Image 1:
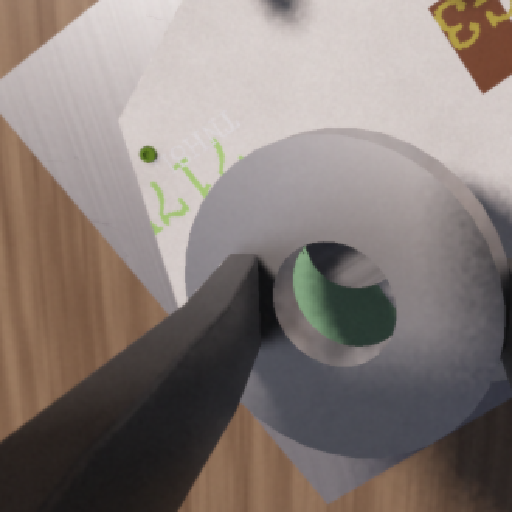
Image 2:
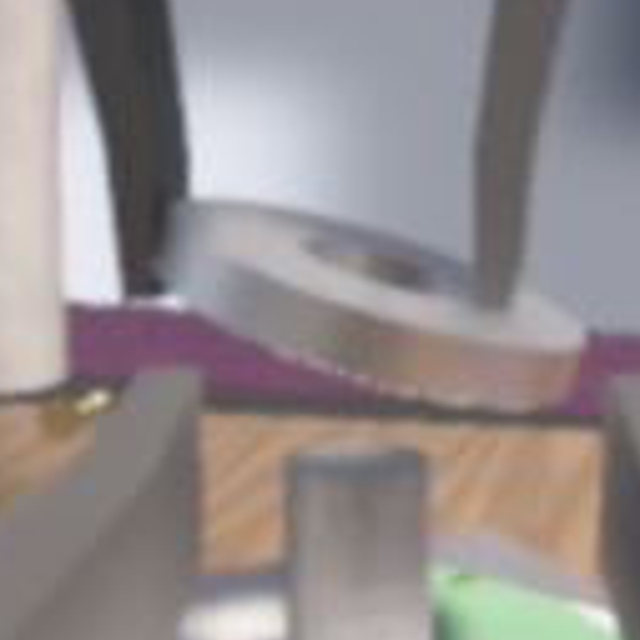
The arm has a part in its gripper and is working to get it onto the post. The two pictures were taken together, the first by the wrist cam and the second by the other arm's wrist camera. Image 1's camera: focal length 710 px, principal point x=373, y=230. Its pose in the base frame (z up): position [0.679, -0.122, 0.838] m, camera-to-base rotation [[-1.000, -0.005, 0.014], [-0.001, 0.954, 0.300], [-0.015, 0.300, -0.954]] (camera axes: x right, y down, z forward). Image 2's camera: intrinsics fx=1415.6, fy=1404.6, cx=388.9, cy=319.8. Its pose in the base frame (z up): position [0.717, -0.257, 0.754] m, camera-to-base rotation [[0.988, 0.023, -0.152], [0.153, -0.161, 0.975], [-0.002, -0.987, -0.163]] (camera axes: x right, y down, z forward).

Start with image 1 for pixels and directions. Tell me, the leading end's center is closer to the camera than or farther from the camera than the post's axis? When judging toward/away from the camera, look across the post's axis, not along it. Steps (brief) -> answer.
Image 1: leading end at x=350, y=288, post at x=355, y=241
Image 2: leading end at x=362, y=323, post at x=357, y=459
Let g be the gap along the axis, d the offset away from image 1's camera, and s the offset to the right in image 1
s ≈ 0.1 mm
In image 1 it looks 8.4 mm out along the axis: 0.32 g + 0.95 d = 8.4
In image 2 it looks 18.1 mm out along the axis: 0.97 g + 0.25 d + 0.08 s = 18.1
Solving: g = 17.9 mm, d = 2.8 mm
So: farther
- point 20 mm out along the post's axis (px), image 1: x=351, y=277
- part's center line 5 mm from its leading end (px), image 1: x=339, y=299
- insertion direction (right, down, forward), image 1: [0.01, -0.30, 0.95]
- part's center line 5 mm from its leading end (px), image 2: x=373, y=288
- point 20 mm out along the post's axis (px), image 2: x=356, y=311
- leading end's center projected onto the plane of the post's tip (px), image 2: x=362, y=454
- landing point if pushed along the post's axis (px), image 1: x=354, y=254

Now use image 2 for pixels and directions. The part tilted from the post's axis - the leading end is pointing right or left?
left
